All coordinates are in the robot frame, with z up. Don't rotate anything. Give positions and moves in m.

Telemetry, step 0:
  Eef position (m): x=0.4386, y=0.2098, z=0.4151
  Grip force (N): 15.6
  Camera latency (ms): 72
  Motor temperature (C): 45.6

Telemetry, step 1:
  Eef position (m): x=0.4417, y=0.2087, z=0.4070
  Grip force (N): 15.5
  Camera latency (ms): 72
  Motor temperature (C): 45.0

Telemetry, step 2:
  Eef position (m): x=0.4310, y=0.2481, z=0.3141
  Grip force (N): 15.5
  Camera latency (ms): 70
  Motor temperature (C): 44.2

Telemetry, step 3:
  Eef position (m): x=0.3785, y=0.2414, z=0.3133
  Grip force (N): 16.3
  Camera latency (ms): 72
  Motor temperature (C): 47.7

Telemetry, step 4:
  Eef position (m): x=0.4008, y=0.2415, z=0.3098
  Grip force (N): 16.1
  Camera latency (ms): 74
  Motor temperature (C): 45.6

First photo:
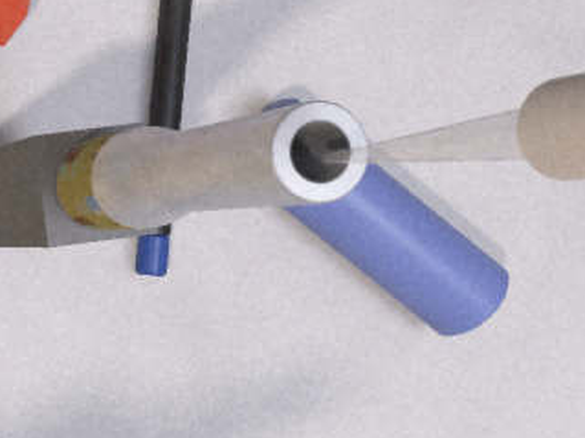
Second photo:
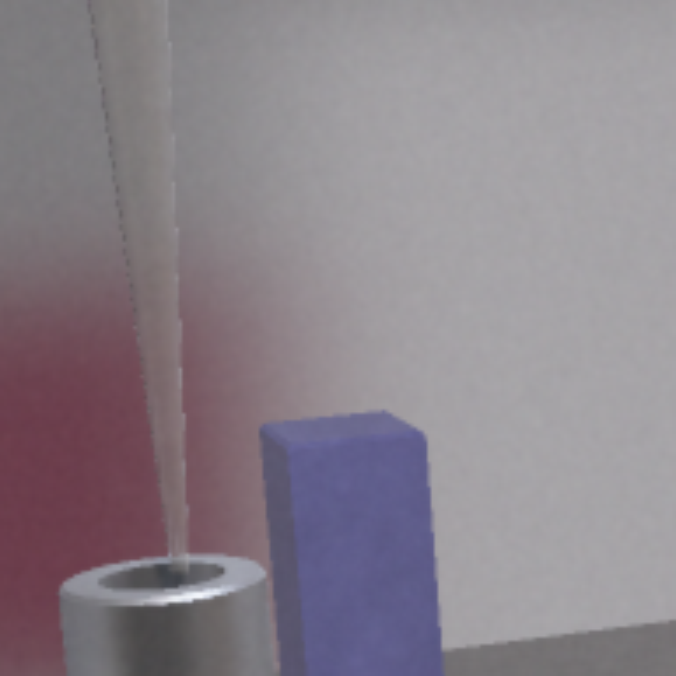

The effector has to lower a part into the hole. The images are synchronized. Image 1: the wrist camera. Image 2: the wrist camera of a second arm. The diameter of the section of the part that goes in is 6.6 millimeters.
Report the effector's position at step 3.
x=0.3785, y=0.2414, z=0.3133
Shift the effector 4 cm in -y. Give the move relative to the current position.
x=0.0000, y=-0.0400, z=0.0000
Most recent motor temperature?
45.6 C
